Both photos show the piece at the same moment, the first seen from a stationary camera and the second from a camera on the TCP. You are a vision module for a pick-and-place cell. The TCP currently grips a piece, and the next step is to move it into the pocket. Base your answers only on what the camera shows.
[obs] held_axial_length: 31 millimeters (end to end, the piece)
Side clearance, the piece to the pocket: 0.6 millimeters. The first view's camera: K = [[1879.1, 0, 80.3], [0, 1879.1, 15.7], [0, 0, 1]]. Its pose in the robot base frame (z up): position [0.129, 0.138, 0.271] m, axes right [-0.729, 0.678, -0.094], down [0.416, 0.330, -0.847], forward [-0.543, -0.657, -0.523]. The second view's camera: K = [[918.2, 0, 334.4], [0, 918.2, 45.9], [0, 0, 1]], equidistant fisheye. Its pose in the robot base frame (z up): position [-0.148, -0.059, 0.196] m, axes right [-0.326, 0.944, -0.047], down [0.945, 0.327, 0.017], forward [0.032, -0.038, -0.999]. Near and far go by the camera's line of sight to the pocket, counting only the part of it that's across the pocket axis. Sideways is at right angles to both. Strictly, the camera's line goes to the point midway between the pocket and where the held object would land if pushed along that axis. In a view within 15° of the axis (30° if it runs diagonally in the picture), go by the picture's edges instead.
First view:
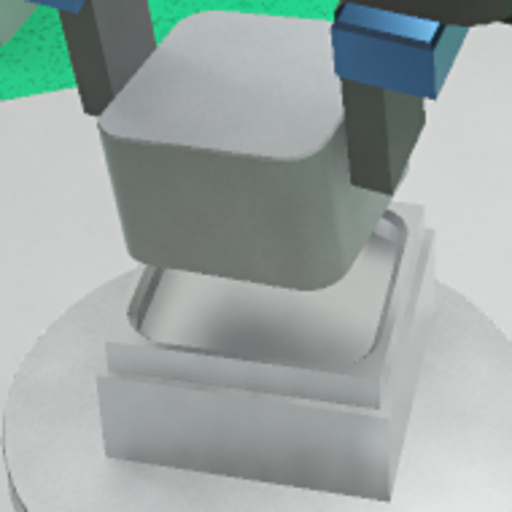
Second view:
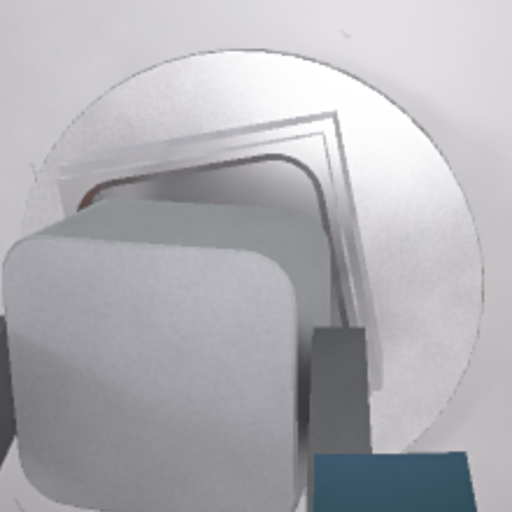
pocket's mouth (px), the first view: [270, 270]
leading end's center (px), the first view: [269, 207]
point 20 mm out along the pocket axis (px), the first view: [265, 192]
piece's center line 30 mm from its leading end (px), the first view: [245, 81]
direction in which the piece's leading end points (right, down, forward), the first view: [0.20, 0.85, 0.48]
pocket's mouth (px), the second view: [212, 291]
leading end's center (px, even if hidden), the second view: [202, 328]
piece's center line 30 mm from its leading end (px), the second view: [145, 390]
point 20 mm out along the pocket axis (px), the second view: [193, 322]
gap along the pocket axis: 18.0 mm
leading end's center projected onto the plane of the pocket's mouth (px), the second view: [219, 299]
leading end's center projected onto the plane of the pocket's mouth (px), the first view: [272, 276]
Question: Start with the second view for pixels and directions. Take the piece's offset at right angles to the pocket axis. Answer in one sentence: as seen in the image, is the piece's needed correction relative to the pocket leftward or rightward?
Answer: Its needed correction is leftward.
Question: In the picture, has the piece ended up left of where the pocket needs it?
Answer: No
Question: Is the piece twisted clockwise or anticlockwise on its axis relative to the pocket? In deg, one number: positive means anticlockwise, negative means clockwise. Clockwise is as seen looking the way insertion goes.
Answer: -11
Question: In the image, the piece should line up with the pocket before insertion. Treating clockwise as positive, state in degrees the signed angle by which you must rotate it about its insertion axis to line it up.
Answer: -11°
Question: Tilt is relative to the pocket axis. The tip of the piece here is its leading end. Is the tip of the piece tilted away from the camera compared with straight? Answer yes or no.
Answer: no
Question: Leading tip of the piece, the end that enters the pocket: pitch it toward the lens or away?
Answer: Away
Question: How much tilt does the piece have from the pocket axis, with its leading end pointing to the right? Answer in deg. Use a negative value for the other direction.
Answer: 5
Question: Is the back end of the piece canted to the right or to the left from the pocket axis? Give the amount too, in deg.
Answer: left, 5°
